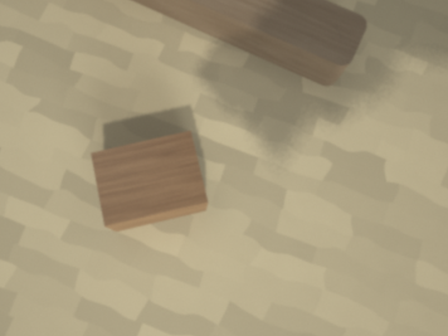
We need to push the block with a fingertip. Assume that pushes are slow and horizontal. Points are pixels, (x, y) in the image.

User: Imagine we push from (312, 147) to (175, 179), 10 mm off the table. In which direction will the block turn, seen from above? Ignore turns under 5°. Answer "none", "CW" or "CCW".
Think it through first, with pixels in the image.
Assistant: In the image, it goes mostly left.
The center of mass is at (151, 183).
The push's line passes through the center of mass.
Pushing left, through the center of mass, slides it with almost no turn.
Answer: none
